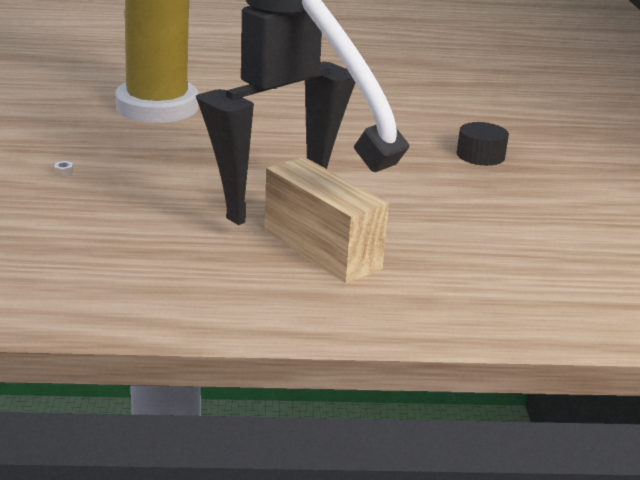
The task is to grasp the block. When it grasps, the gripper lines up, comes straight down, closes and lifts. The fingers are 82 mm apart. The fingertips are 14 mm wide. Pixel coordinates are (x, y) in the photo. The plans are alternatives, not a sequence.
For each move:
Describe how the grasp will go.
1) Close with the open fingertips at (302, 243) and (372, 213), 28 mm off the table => It's held firmly, and lifts cleanly.
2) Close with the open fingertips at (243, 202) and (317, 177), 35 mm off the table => It's held firmly, and lifts cleanly.
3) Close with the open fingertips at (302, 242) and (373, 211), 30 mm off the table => It's held firmly, and lifts cleanly.
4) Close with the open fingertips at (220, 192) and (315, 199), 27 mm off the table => A finger hits the block on the way in.
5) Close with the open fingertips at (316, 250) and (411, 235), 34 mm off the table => It slips out as the fingers close.
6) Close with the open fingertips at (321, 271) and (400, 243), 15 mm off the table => It's held firmly, and lifts cleanly.
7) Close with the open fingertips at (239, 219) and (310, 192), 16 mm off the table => It slips out of the fingers as they lift.
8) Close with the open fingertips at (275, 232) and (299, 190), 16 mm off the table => It slips out as the fingers close.
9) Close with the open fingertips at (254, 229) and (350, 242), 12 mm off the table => A finger hits the block on the way in.
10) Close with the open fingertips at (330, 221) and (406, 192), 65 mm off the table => The fingers miss it, and close on air.
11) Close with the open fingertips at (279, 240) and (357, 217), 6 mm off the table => It's held firmly, and lifts cleanly.
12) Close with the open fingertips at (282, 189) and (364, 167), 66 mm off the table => The fingers miss it, and close on air.
